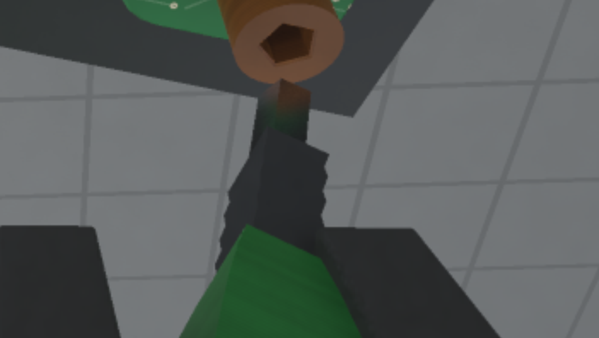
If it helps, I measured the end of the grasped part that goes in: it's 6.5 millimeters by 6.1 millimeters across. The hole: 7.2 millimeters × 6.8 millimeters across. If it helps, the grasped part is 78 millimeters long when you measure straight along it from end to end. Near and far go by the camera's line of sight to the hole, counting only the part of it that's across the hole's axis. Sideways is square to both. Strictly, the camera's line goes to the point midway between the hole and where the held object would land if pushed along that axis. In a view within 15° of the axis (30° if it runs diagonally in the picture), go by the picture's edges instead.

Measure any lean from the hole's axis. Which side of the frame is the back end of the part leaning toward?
Left
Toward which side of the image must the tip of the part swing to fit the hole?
Left
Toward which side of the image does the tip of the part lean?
Right
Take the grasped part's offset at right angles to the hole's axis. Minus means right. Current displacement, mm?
2.6 mm
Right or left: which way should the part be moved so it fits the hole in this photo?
right
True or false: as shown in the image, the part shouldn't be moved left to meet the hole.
True
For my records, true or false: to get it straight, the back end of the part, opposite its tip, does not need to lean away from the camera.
False
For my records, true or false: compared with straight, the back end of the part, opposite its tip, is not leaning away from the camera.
True
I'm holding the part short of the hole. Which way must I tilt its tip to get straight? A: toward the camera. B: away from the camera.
A
